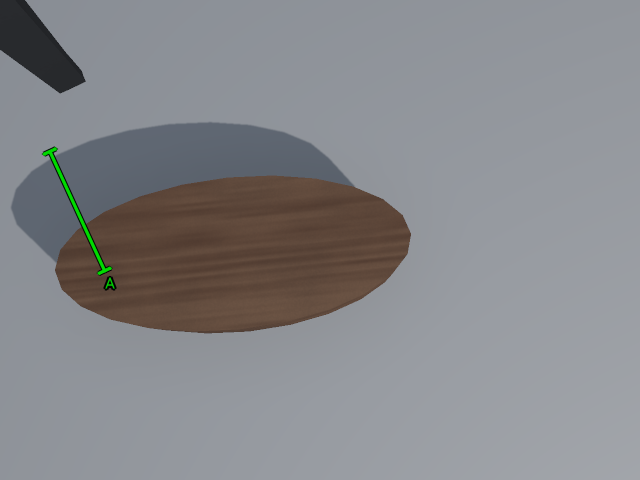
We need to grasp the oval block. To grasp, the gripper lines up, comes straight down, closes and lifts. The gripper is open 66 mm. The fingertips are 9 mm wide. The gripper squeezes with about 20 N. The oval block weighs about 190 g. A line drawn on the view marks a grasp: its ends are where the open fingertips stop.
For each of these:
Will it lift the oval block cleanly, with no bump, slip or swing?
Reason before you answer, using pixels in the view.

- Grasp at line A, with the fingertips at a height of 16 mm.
Open fingertips: (49, 151) and (104, 270)
Way in: a finger hits the oval block at (81, 270).
Answer: No.
